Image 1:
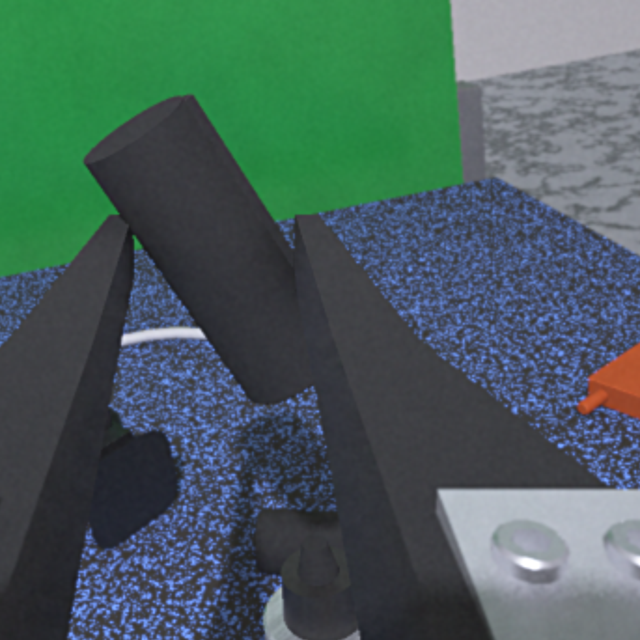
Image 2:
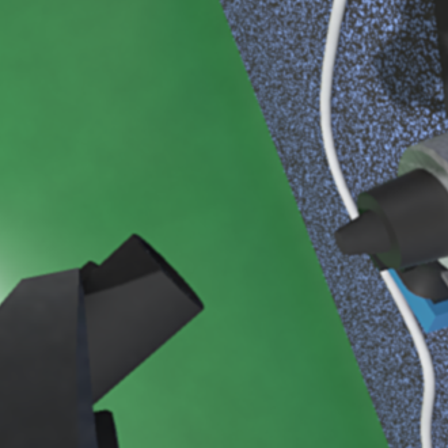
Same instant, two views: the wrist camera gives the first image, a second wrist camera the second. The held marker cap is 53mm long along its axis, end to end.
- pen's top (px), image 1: (314, 542)
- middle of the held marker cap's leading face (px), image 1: (292, 367)
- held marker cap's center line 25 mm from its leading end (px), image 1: (220, 259)
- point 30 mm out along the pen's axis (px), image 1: (293, 392)
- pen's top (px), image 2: (340, 243)
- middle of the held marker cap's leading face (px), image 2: (169, 269)
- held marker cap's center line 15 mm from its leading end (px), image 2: (113, 320)
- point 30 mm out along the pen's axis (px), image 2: (164, 302)
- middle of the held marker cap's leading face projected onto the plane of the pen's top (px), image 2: (309, 221)
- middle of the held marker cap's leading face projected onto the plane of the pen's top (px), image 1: (310, 493)
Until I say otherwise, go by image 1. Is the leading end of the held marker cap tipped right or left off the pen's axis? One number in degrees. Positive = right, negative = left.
+24
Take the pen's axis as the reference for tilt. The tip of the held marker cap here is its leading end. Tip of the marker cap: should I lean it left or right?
Left.
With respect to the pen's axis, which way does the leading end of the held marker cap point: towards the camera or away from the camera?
away
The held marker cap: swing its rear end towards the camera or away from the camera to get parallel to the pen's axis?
away
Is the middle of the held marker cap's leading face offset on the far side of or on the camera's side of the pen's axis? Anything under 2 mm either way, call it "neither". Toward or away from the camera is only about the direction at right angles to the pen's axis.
far side
